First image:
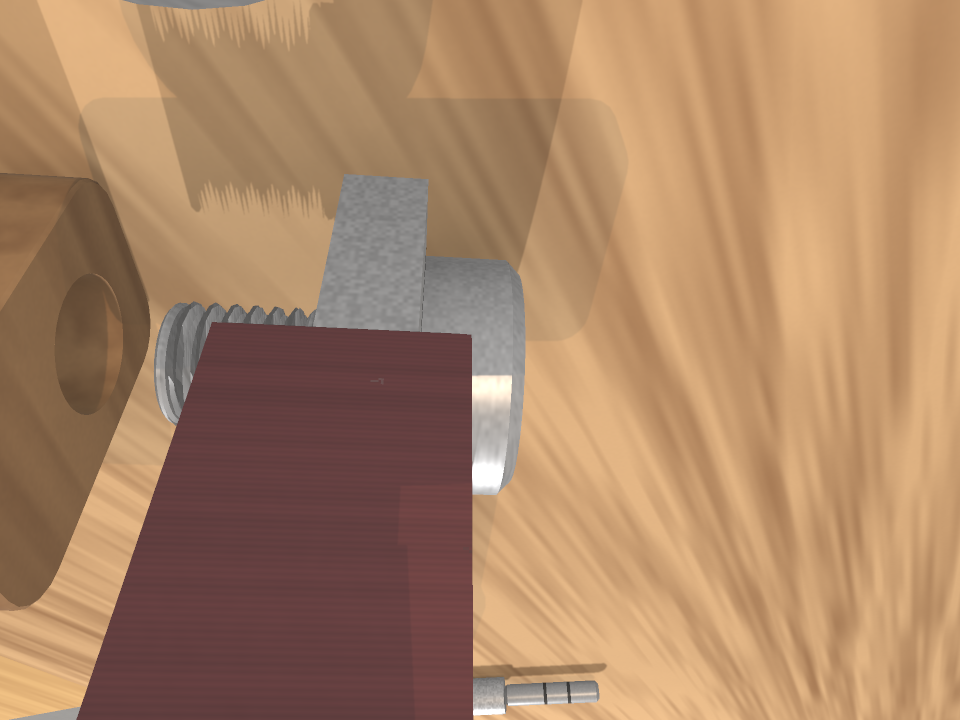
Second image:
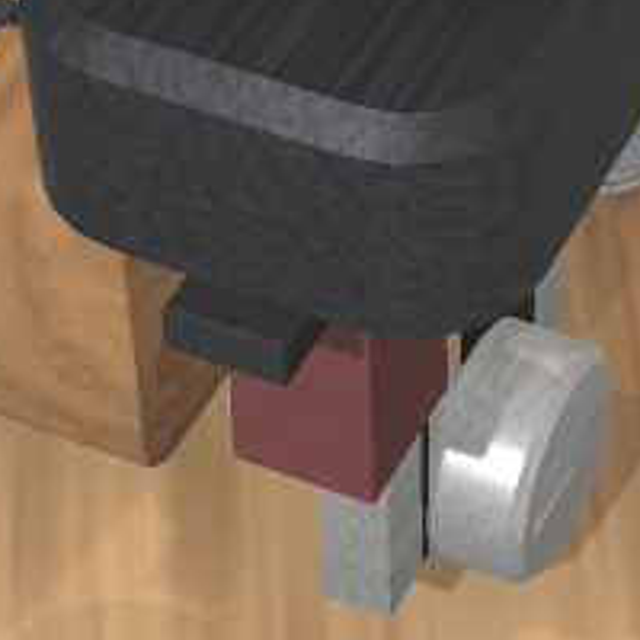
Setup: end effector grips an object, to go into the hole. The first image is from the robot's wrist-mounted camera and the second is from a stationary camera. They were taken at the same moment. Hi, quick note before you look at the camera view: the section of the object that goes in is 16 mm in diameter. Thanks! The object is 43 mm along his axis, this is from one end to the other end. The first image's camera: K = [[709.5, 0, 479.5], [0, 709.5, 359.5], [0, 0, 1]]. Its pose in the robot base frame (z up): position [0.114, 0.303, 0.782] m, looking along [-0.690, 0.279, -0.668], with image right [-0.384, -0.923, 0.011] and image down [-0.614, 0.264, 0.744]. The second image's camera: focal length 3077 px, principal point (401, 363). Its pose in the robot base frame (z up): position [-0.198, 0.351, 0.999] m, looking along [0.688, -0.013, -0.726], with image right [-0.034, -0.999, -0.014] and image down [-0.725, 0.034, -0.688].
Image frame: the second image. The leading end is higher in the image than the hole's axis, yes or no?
No

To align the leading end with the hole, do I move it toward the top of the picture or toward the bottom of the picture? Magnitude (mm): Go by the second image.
Up, 1 mm

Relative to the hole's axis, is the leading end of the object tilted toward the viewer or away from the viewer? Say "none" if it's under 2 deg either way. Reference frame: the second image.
none

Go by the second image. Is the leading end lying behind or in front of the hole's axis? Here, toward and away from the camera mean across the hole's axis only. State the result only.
In front
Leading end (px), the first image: (176, 362)
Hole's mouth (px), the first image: (92, 344)
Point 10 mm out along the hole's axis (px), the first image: (174, 348)
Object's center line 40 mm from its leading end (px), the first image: (489, 376)
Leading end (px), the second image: (251, 361)
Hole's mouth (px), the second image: (190, 329)
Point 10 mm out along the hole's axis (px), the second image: (261, 353)
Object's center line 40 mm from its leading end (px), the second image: (546, 461)
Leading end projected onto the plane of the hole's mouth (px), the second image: (181, 337)
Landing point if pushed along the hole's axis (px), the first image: (96, 359)
